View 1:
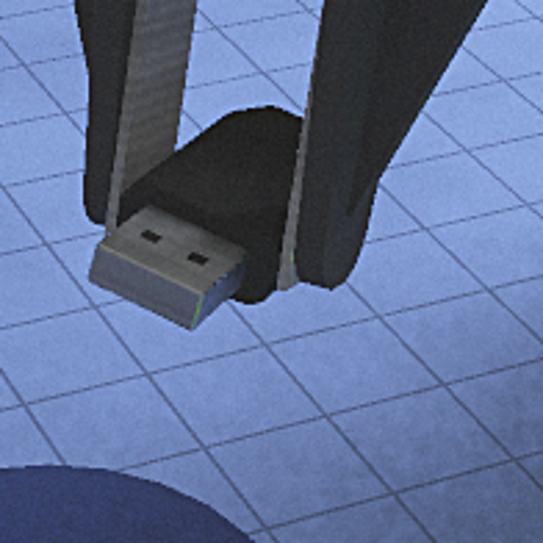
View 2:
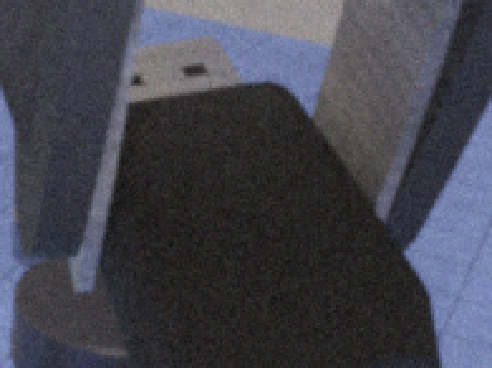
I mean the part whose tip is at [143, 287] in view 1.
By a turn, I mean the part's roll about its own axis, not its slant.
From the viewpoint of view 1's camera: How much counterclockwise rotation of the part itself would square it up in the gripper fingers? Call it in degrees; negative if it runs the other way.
11
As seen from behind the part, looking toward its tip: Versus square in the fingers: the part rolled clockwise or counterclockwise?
Counterclockwise
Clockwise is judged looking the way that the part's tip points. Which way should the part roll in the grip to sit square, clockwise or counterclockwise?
Clockwise
